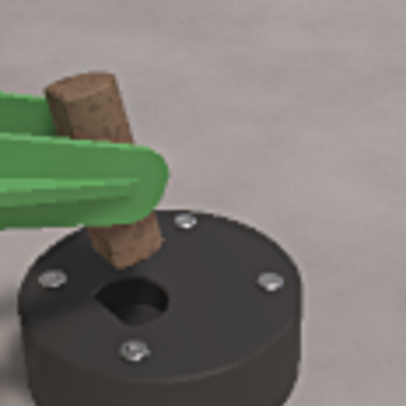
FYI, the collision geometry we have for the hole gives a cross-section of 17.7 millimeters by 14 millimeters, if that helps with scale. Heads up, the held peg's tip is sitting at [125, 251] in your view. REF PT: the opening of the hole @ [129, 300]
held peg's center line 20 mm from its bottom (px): [100, 169]
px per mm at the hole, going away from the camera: 2.7
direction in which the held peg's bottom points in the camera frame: [0.21, 0.89, 0.40]
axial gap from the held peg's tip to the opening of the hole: 1.4 cm
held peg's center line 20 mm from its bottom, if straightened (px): [119, 173]
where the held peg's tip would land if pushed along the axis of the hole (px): [128, 300]
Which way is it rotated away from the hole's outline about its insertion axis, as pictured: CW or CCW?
CW
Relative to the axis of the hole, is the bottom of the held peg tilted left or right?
right
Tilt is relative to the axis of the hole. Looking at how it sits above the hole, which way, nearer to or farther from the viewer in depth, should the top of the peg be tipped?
Toward the viewer
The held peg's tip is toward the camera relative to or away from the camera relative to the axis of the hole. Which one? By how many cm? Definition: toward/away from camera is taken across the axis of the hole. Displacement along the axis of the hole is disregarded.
0.0 cm
